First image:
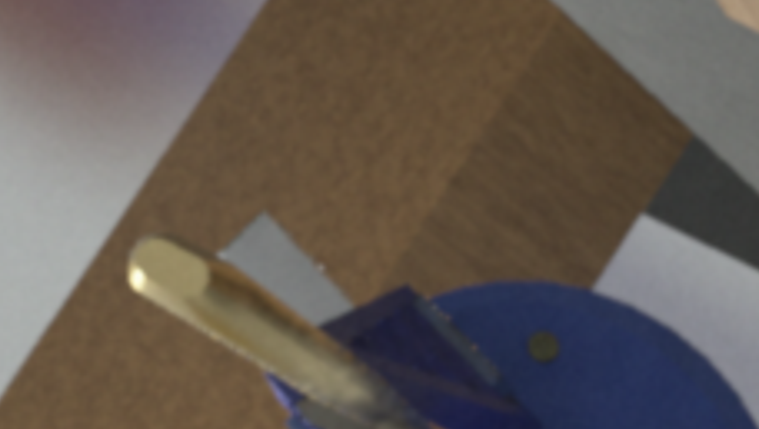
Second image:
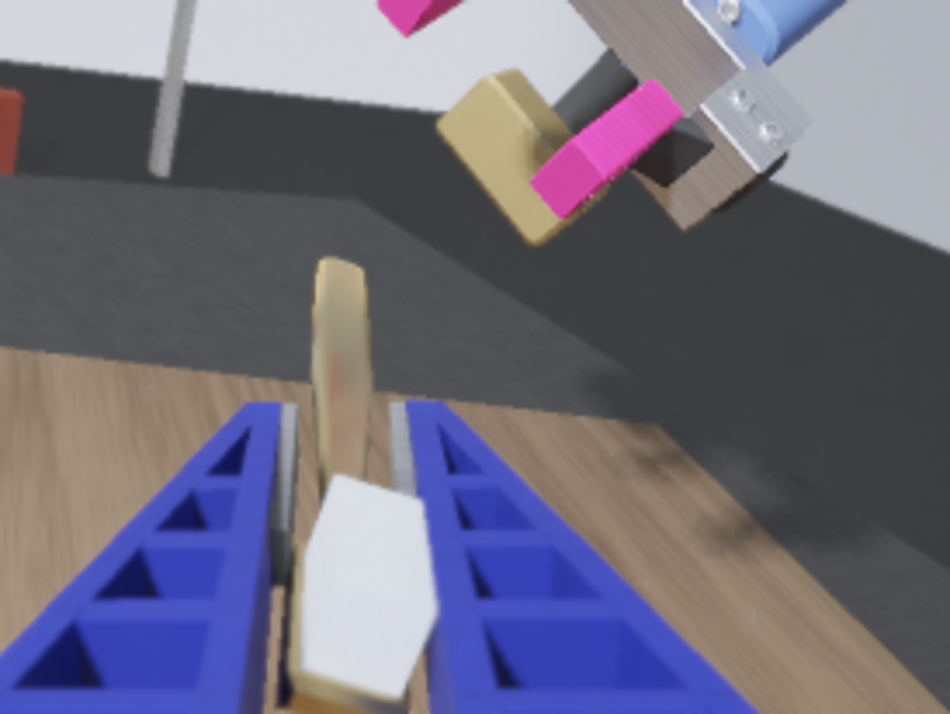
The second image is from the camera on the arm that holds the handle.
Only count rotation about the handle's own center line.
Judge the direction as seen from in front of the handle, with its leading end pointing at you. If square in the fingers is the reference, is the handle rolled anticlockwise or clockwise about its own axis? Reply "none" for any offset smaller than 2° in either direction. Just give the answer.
anticlockwise
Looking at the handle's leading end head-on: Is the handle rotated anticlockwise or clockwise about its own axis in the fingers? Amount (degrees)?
19.4° anticlockwise
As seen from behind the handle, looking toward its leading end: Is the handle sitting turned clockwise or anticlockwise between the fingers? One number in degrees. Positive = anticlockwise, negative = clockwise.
-19.4
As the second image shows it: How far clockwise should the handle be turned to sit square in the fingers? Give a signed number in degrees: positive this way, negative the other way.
-19.4
